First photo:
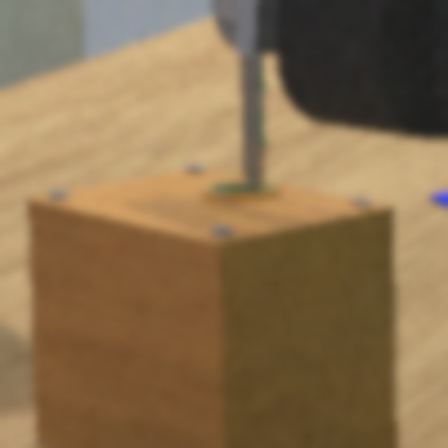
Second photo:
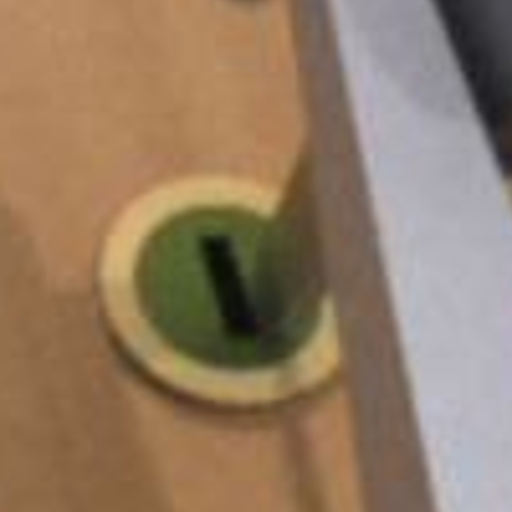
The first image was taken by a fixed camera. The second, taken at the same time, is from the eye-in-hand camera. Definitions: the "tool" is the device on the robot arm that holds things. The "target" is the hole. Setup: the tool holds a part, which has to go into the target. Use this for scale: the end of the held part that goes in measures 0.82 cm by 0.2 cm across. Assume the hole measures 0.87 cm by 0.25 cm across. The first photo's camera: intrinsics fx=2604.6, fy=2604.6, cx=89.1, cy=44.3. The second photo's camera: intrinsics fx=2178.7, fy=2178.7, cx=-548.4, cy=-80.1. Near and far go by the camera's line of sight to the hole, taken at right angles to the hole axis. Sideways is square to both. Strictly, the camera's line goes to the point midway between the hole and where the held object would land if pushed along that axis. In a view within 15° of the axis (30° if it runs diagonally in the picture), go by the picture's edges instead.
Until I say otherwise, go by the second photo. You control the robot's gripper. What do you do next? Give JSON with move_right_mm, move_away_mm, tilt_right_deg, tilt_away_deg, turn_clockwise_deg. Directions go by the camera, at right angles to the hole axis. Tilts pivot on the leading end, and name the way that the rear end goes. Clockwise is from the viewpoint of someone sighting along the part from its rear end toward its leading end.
{"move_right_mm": -3.9, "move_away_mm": 1.0, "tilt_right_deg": -1, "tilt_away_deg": -6, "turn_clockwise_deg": -3}
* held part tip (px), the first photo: [256, 186]
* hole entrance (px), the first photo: [240, 188]
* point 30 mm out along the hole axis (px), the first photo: [237, 65]
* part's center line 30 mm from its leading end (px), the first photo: [253, 63]
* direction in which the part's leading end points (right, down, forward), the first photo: [0.03, 1.00, 0.03]
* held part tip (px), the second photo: [274, 317]
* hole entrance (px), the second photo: [227, 286]
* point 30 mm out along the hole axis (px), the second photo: [304, 95]
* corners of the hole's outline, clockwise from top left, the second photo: [195, 237], [227, 233], [261, 336], [227, 340]
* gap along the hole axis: 0 mm
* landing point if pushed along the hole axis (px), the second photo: [273, 318]
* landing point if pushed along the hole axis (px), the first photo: [256, 188]
